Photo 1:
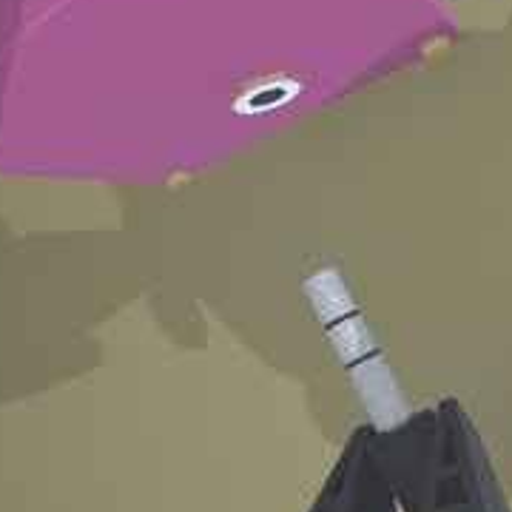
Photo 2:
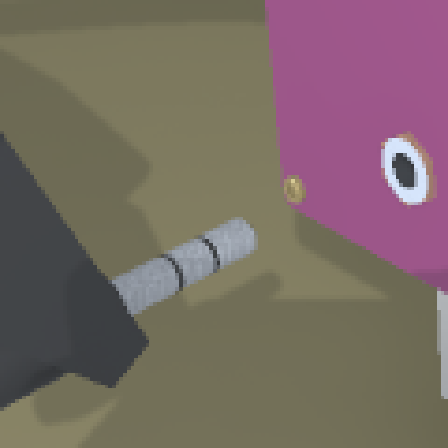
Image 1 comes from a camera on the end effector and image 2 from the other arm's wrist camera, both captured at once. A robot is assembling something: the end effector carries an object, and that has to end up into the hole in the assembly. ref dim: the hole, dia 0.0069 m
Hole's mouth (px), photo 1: (267,97)
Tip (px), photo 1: (316,271)
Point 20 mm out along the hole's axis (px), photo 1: (301,200)
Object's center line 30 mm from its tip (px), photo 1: (398,425)
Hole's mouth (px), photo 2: (404,171)
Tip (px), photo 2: (247,233)
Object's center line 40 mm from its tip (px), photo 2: (50,334)
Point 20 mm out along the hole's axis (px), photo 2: (314,208)
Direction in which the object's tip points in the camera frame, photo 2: [0.64, -0.39, 0.67]
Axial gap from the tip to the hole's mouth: 32 mm
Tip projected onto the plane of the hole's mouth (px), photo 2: (396,171)
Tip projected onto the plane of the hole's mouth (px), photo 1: (259,104)

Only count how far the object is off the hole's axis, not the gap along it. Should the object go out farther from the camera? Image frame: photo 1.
No

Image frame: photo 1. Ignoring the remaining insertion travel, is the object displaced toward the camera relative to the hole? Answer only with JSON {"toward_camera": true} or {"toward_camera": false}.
{"toward_camera": false}

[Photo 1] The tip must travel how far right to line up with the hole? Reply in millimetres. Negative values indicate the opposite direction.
+2

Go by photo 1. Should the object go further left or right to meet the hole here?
right

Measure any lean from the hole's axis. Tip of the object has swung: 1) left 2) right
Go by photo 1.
1

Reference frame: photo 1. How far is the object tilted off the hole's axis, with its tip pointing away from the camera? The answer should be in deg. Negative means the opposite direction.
+4

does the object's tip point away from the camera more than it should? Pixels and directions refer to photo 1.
yes
